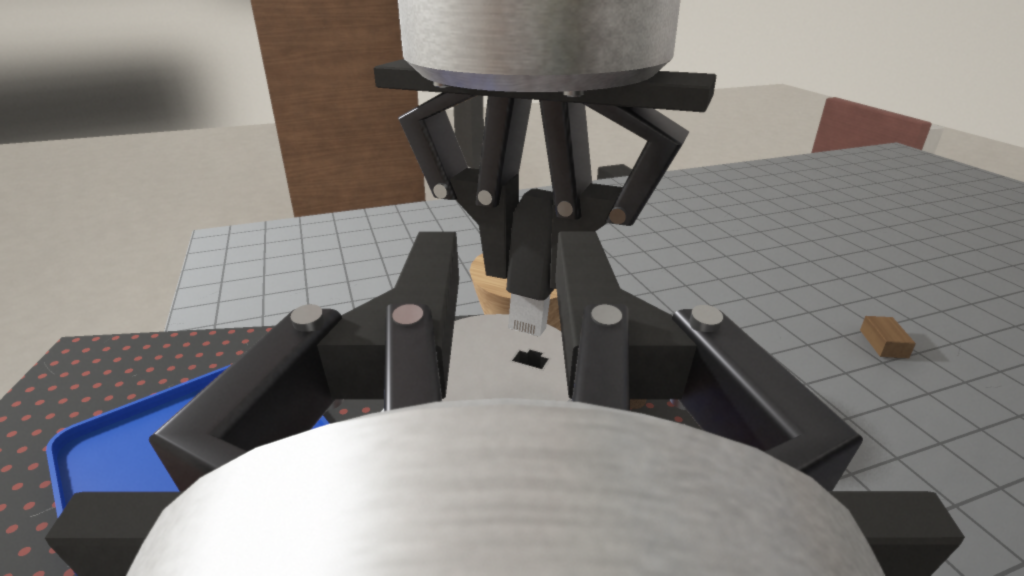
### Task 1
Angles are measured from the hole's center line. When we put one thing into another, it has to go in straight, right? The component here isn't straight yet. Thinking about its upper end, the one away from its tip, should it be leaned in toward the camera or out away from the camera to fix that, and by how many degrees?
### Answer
In toward the camera, 5.7 degrees.
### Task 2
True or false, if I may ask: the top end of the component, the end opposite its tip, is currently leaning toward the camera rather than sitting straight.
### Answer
False
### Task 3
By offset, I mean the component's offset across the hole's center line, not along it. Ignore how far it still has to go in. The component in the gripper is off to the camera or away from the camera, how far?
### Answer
To the camera, 7.6 mm.
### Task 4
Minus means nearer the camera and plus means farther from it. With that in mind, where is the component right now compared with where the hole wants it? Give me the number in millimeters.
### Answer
-7.6 mm
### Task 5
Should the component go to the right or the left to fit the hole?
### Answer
It should go to the right.
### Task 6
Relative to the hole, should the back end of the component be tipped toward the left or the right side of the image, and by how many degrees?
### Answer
Toward the left side, 4.4 degrees
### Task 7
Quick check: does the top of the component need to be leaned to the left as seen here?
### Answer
Yes.
